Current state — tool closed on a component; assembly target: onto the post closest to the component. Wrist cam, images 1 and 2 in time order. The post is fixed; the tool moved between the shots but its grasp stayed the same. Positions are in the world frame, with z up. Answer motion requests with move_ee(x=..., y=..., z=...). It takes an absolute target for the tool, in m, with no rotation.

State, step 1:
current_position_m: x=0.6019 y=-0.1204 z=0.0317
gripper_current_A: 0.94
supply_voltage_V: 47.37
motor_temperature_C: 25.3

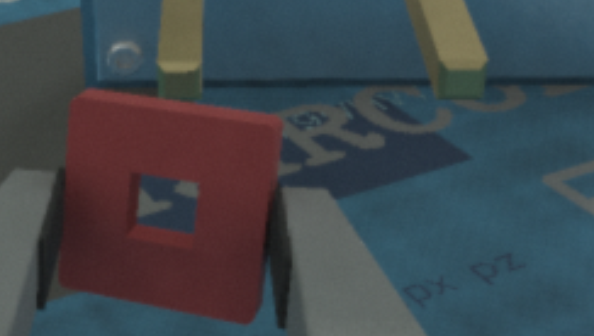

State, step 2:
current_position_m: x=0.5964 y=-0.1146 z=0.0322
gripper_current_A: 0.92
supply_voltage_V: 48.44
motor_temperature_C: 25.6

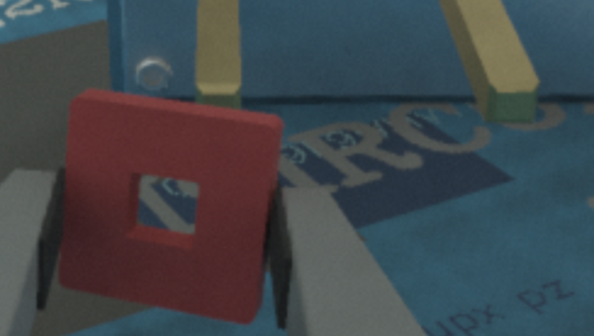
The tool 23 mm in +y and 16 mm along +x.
move_ee(x=0.6124, y=-0.0916, z=0.0322)

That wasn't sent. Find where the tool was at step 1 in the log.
x=0.6019 y=-0.1204 z=0.0317
